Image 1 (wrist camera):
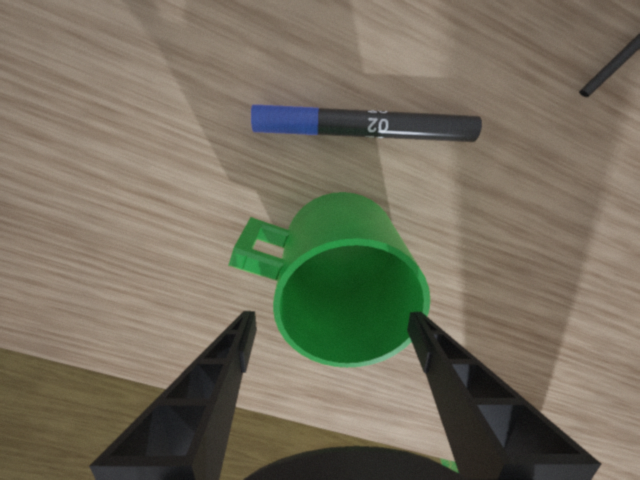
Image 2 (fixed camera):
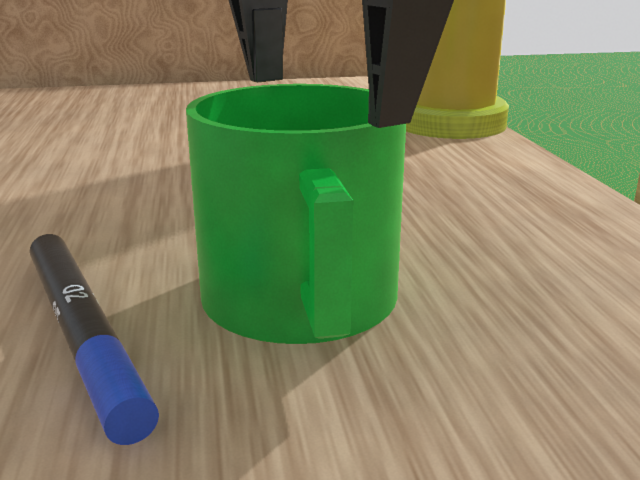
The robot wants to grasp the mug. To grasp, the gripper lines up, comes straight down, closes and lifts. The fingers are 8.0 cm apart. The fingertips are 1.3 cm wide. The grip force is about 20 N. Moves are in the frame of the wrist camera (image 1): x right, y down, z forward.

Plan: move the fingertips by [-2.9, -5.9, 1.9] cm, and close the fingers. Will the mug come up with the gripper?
No.

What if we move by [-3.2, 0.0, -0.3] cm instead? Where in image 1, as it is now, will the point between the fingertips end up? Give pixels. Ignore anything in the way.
[270, 321]

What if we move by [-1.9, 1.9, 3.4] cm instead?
[301, 336]

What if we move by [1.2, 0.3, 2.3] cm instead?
[350, 315]

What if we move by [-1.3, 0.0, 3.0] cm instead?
[310, 307]
